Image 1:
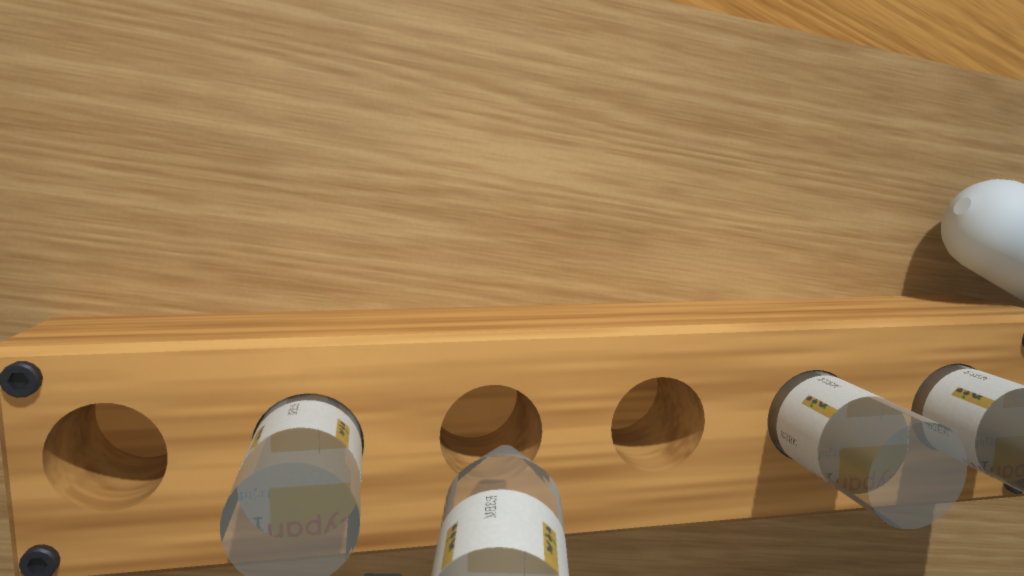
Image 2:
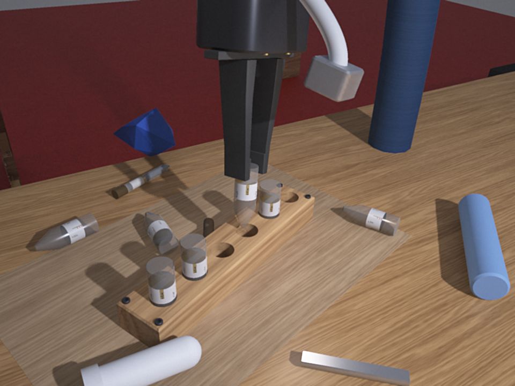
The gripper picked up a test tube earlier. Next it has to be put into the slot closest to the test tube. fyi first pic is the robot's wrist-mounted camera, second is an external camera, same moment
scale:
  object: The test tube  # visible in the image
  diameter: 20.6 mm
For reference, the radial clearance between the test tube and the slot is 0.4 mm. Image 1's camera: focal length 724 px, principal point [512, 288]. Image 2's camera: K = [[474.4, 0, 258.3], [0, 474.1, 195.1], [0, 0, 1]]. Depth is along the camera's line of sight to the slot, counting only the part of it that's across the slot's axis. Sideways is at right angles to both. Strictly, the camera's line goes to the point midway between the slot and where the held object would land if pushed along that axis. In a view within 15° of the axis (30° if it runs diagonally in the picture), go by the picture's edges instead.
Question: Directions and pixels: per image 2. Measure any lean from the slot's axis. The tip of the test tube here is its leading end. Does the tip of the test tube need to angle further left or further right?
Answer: Further right

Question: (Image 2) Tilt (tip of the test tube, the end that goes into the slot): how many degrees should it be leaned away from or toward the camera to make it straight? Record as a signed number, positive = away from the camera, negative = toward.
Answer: 13°

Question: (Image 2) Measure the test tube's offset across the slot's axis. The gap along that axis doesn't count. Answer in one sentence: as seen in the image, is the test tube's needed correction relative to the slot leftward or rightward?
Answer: Its needed correction is rightward.

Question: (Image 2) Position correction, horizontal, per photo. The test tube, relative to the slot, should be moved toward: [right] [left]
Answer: Right

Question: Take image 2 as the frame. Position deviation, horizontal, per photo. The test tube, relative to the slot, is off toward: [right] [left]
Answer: Left
